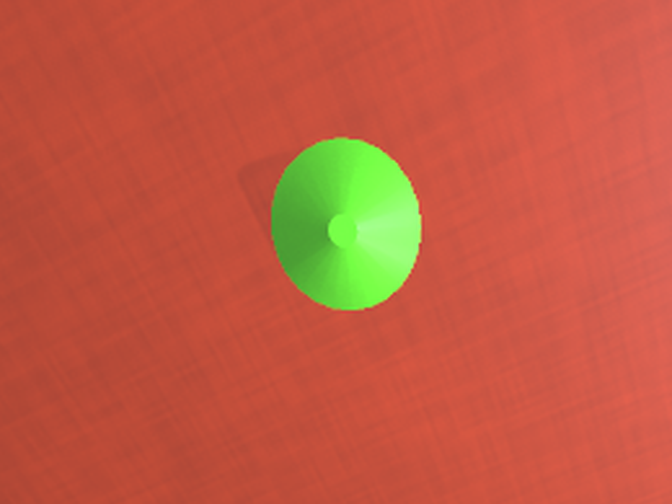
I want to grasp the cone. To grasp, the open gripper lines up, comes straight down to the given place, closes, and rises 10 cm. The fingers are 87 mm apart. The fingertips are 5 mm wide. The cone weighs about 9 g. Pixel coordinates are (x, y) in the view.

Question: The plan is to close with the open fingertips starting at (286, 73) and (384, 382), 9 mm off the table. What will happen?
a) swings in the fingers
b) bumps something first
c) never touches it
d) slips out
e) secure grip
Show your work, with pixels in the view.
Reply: Way in: clear.
The fingers overlap it by 5 mm from their tips.
They meet a corner or a slope.
That's too steep for friction to hold.
Answer: d
